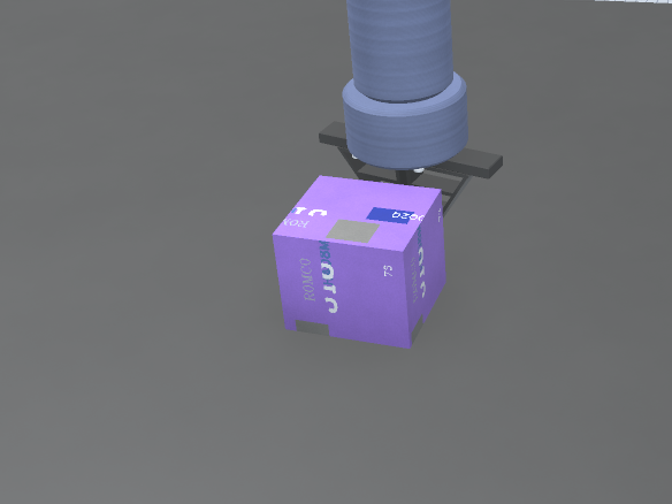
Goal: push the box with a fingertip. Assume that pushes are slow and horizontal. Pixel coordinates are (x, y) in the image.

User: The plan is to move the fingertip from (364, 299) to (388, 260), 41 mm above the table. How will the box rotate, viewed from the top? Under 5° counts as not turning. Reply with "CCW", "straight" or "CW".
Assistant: CCW
